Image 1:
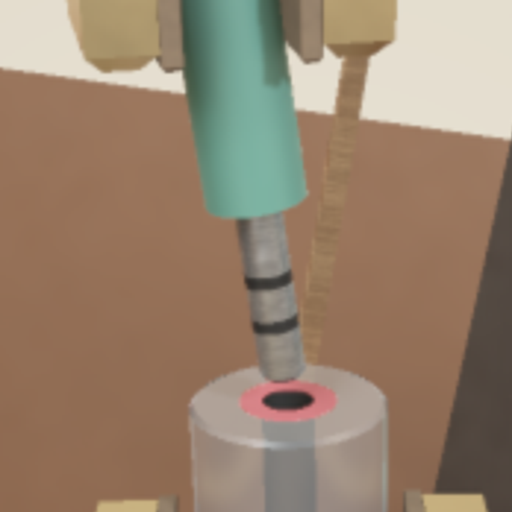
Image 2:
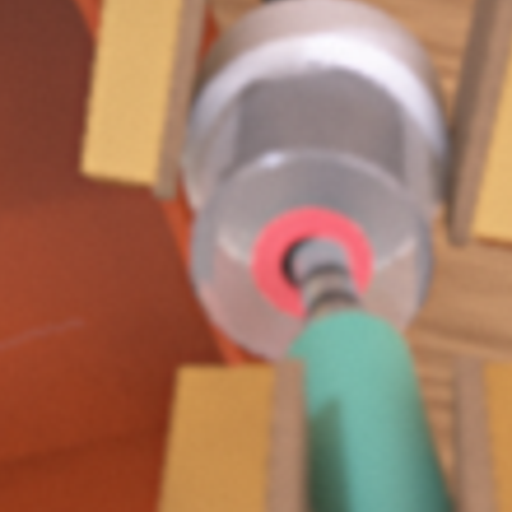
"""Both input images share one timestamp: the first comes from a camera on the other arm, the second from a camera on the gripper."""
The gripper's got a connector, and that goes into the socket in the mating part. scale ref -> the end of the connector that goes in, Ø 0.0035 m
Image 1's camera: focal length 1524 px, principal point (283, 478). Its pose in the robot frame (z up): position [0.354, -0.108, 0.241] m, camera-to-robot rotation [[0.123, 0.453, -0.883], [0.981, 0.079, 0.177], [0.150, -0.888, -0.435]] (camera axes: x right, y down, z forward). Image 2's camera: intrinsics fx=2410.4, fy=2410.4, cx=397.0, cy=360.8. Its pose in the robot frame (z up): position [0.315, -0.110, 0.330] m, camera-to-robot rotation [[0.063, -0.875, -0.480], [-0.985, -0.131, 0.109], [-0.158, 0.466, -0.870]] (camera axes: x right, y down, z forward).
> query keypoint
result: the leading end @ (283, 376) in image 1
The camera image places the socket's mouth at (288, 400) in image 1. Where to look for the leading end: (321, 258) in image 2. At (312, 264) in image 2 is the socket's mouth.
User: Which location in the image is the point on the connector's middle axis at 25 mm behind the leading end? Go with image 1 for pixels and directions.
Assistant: (231, 46)
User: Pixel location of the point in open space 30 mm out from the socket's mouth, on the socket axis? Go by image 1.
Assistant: (280, 4)
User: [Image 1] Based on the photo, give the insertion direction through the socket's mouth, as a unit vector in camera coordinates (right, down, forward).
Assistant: [0.02, 0.89, 0.46]
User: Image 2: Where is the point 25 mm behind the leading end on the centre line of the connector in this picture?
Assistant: (372, 470)
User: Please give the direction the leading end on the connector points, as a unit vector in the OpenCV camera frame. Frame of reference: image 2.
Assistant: [-0.14, -0.48, 0.86]
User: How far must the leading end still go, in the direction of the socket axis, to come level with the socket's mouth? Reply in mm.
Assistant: 2.9 mm
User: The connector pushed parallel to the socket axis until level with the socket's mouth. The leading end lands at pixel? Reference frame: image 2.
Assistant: (321, 238)
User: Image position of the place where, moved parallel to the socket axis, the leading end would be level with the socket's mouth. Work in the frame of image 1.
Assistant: (284, 410)
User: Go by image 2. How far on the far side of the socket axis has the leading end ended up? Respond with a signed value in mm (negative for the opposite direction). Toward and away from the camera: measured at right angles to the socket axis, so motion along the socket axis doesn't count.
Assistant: -1.8
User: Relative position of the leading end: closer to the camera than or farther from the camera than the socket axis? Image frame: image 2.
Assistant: Closer
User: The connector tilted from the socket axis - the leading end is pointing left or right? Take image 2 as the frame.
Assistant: Left
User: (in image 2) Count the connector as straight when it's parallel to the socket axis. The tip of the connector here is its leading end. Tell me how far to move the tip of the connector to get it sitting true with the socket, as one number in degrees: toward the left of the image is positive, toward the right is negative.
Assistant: -7°
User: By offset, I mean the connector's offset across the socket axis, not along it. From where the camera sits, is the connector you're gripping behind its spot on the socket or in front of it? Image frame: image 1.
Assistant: In front
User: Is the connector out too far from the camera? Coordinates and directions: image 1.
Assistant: No
